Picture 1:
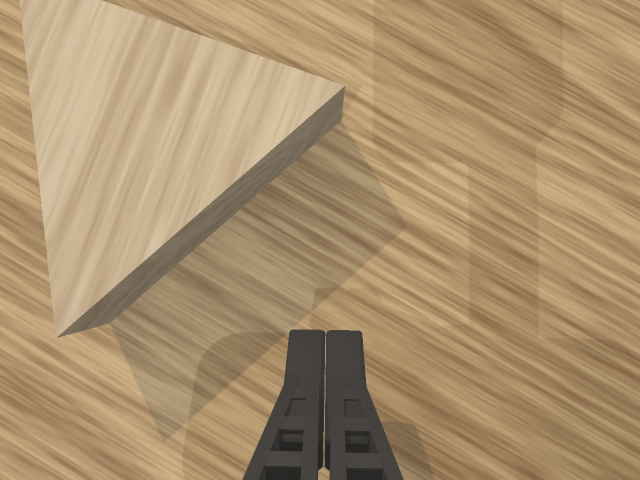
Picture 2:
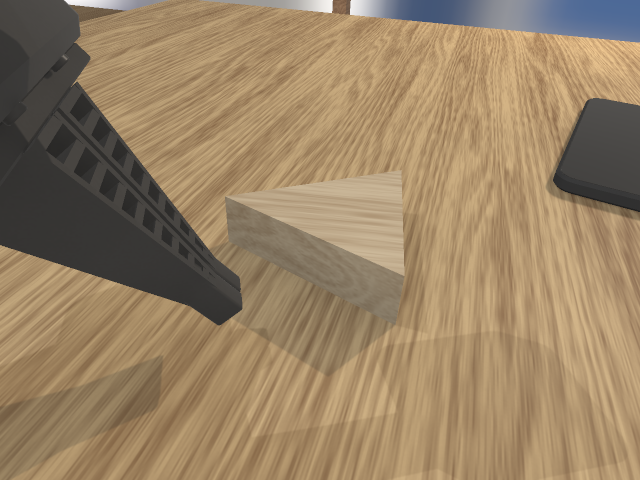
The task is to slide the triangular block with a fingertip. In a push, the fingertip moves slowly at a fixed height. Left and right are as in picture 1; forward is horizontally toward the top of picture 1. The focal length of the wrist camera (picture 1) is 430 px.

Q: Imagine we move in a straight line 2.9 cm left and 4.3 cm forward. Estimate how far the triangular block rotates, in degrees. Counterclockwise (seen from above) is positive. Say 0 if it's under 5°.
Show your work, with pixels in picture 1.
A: The push goes from (325, 344) to (195, 147).
In picture 1, it goes mostly up.
The center of mass is at (158, 142). Projected to the push's height, it's at (148, 135).
The push's line passes right of the center of mass.
Pushing up, right of the center of mass, turns it counterclockwise.
Answer: 7

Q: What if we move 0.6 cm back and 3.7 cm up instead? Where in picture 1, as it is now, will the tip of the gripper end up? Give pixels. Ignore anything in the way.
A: (324, 443)
